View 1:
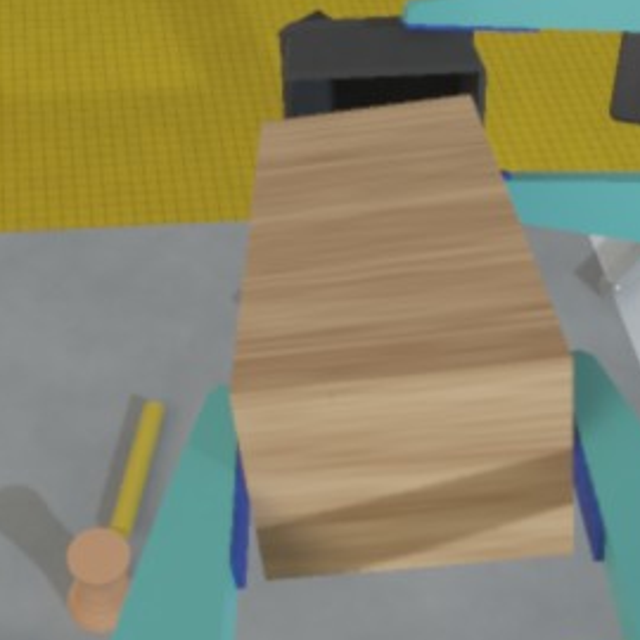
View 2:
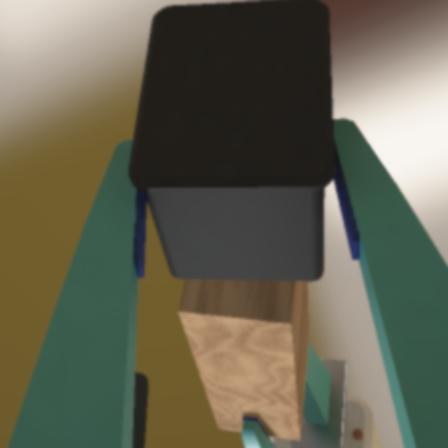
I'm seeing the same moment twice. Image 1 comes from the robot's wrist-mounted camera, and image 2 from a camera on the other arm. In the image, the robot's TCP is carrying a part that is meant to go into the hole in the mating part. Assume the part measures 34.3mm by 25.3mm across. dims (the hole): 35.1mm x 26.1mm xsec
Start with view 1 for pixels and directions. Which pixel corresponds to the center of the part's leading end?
[372, 181]

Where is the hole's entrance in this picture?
[384, 143]

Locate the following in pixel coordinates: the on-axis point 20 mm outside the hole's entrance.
[390, 181]

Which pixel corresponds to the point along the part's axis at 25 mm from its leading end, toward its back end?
[379, 242]

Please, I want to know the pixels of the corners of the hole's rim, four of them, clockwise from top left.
[290, 80], [479, 71], [473, 203], [296, 210]

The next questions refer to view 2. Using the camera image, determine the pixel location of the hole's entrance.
[248, 196]

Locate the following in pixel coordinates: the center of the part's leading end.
[243, 250]

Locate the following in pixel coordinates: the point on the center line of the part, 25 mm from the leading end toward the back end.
[251, 298]

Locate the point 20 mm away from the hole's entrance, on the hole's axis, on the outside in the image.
[255, 246]

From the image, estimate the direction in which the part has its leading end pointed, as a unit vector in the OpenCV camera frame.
[-0.17, -0.59, -0.79]

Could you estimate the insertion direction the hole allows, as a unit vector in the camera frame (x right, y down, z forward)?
[-0.17, -0.59, -0.79]

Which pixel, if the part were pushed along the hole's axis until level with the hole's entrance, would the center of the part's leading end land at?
[232, 181]

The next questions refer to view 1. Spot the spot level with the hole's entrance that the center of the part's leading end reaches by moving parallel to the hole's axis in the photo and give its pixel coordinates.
[365, 127]

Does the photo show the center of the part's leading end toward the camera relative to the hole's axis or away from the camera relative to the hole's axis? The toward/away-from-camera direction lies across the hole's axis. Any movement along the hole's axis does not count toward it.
Toward

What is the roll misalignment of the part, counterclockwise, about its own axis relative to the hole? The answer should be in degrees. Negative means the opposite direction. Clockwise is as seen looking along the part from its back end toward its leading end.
5

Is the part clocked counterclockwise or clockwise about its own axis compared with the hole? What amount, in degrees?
5° counterclockwise

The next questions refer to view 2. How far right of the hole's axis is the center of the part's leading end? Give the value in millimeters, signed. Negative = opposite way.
-3

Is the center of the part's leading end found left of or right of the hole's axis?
Left
